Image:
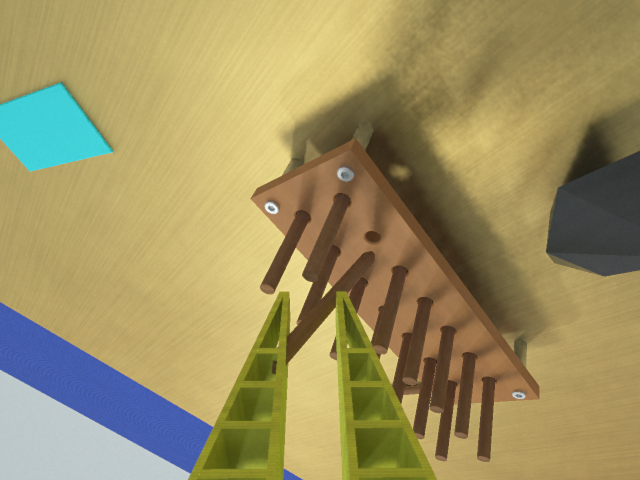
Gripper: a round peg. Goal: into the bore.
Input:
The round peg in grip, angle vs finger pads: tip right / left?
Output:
right
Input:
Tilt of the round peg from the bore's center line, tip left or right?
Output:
right
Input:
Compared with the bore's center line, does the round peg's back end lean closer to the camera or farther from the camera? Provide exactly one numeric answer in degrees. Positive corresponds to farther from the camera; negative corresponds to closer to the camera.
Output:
-10
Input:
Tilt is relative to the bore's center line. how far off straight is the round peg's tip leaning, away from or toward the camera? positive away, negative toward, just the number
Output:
+10°
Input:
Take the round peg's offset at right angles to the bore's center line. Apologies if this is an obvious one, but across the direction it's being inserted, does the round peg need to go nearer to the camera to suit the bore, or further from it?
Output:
nearer
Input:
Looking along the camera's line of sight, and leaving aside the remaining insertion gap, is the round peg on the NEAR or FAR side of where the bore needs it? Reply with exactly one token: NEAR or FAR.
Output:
FAR
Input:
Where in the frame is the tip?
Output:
[371, 254]
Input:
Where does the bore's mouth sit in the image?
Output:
[372, 237]
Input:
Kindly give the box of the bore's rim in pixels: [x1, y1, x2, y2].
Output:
[364, 232, 380, 243]
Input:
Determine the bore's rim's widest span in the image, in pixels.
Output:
16 px
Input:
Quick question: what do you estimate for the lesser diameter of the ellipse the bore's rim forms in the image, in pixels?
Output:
11 px
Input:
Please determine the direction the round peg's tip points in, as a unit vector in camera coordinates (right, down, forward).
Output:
[0.51, -0.46, 0.73]
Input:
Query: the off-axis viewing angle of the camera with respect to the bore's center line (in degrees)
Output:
46°
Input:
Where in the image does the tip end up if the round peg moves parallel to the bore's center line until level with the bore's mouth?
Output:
[375, 243]
